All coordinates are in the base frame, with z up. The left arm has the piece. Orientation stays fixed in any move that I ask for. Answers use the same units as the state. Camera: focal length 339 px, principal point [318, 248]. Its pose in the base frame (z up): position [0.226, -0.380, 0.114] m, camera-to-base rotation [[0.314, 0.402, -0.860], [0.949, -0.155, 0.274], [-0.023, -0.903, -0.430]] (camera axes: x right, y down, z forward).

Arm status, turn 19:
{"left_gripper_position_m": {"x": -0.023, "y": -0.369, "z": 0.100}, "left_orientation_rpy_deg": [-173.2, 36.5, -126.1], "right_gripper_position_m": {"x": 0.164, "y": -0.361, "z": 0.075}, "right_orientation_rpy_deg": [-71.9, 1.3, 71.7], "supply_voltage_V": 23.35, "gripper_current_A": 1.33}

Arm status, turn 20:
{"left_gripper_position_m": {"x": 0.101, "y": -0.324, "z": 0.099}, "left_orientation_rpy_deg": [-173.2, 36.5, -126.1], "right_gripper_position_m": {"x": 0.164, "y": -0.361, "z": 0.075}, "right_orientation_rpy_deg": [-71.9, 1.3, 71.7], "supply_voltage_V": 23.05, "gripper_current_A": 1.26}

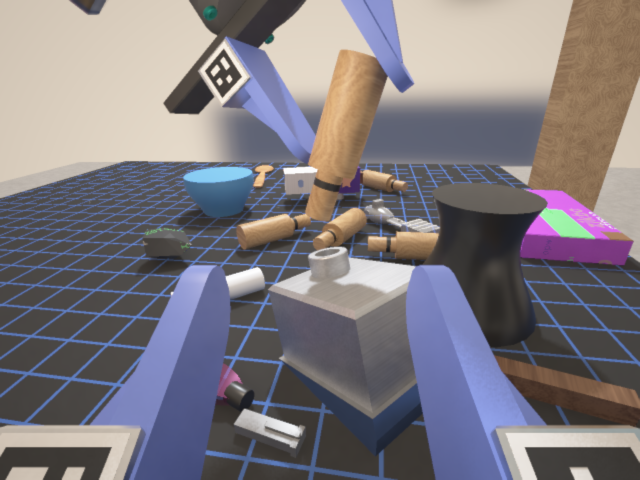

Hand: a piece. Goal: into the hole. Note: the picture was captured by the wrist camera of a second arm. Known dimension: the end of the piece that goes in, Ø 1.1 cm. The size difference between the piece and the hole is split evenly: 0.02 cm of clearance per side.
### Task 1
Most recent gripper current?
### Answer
1.26 A
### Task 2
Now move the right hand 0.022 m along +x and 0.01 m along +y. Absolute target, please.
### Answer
{"x": 0.186, "y": -0.351, "z": 0.075}
